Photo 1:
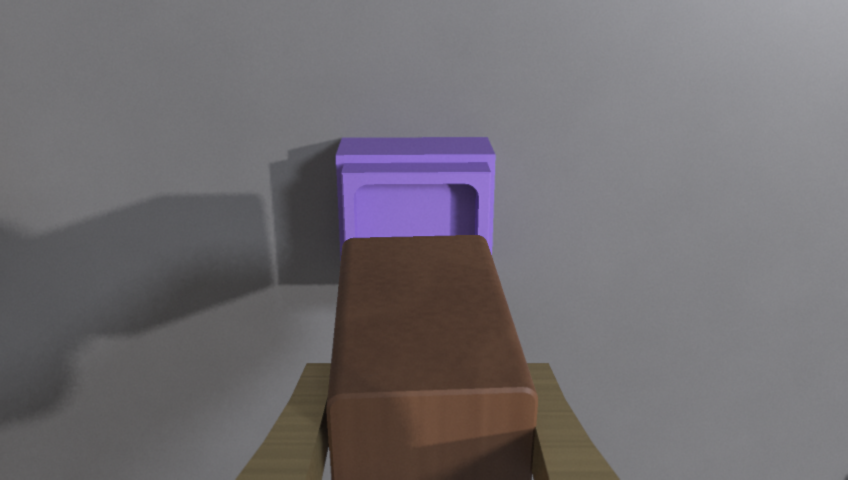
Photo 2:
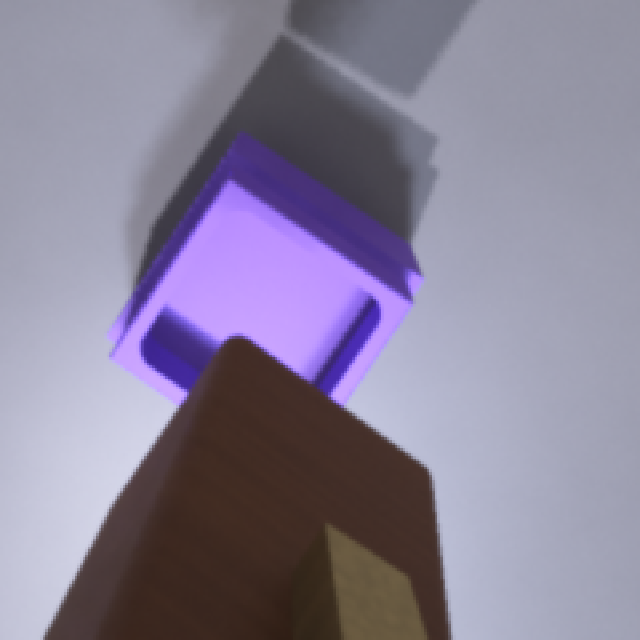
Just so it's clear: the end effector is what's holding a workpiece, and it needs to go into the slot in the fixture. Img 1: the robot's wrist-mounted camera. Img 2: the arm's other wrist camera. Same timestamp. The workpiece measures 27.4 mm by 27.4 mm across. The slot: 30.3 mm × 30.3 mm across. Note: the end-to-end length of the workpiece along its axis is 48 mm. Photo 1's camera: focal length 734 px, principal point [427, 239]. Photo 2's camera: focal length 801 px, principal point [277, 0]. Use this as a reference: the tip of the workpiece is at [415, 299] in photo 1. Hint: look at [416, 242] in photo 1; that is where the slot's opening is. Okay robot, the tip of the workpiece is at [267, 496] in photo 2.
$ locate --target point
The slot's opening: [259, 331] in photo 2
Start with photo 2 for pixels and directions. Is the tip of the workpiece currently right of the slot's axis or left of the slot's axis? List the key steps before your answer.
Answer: Tip at [267, 496], slot at [259, 331]
Gap along the axis ≈ 40.0 mm
Pushed straight in, it lands at [282, 340]
Its miss has a component of 23.5 px right
Scale that way ≈ 6.2 px/mm
Offset = 23.5 / 6.2 = 3.8 mm
Final answer: Right
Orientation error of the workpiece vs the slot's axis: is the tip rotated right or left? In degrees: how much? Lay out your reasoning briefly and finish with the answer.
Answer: Tip at [267, 496]
10 mm back along its center line: [254, 558]
If it were straight, that would be at [261, 559]
The difference has a component of 7.5 px left
At about 10.11 px/mm, that's 7.5 / 10.11 = 0.7 mm
Its tail end leans asin(0.7 / 10) = 4° that way, so its tip points right
Final answer: Right, 4 degrees
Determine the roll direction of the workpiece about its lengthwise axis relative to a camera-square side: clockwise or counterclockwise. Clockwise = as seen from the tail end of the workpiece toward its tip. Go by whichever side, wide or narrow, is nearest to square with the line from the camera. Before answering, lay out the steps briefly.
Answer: Across its tip, its midline runs from [171, 424] to [366, 570]
Square to the camera, that would run from [154, 463] to [384, 530]
So it's rolled about 22° clockwise
Final answer: Clockwise
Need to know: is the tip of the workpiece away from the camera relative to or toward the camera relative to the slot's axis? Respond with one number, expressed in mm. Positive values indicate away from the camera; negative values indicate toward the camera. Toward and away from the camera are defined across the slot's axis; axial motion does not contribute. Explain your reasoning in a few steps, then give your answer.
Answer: Photo 2: tip at [267, 496], slot at [259, 331]
Photo 1: tip at [415, 299], slot at [416, 242]
Let g be the gap along the axis, d the offset away from photo 2's camera, and s the offset to the right in photo 2
s ≈ 3.8 mm
In photo 2 it looks 16.7 mm out along the axis: 0.4 g + 0.92 d - 0.03 s = 16.7
In photo 1 it looks 11.0 mm out along the axis: 0.37 g - 0.39 d - 0.84 s = 11.0
Solving: g = 39.5 mm, d = 1.1 mm
Final answer: 1.1
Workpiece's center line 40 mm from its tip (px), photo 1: [428, 434]
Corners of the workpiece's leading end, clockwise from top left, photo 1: [344, 239], [485, 235], [480, 354], [349, 358]
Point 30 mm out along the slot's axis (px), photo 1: [418, 295]
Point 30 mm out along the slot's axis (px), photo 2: [243, 433]
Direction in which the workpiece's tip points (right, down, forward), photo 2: [0.12, 0.00, 0.99]
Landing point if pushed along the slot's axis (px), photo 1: [413, 228]
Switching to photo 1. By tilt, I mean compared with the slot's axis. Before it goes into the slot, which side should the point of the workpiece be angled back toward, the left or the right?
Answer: It should be angled back toward the right.
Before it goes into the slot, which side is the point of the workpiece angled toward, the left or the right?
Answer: It's angled toward the left.
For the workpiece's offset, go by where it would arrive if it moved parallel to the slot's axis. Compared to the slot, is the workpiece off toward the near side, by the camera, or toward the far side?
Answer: Toward the near side, 3.9 mm.
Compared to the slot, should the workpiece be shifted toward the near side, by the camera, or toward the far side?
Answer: Toward the far side, 3.9 mm.
